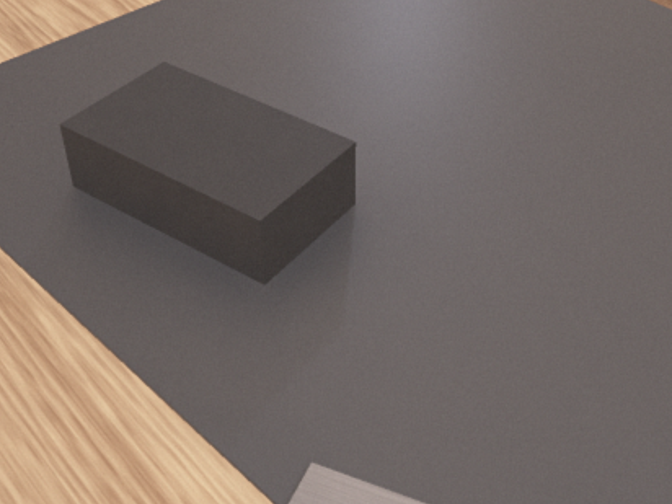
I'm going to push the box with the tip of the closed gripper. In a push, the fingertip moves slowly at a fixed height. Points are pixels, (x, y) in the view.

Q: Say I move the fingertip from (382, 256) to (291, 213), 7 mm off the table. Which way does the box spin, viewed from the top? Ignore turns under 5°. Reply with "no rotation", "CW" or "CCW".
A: no rotation
